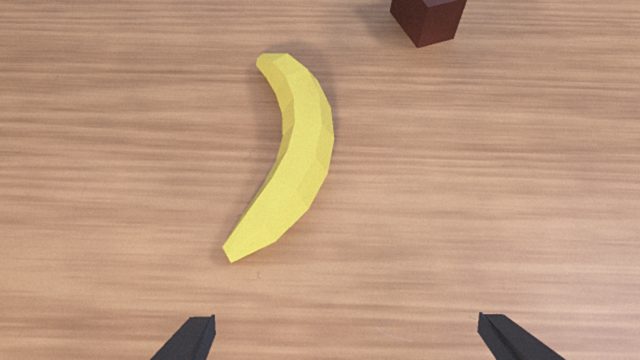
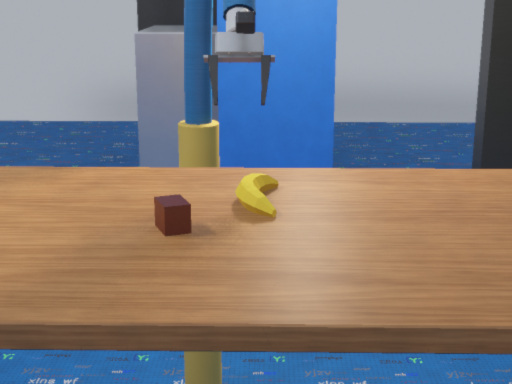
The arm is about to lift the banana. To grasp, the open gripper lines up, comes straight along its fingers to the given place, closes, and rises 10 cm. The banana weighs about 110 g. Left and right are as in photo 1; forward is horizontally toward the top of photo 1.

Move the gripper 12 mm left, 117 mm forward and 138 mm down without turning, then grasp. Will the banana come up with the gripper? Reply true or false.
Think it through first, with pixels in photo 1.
Open fingertips: (258, 201) and (361, 200)
Their height above the table: -16 mm
Way in: a finger hits the banana at (247, 230).
Answer: false
